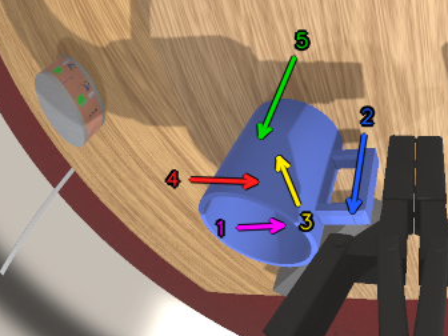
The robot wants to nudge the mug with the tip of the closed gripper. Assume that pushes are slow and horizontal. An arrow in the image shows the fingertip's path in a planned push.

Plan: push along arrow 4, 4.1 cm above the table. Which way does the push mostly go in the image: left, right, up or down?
right

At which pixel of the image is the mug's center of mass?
(288, 175)

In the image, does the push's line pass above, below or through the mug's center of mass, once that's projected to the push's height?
Through it

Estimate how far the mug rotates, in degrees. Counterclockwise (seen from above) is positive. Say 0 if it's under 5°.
0
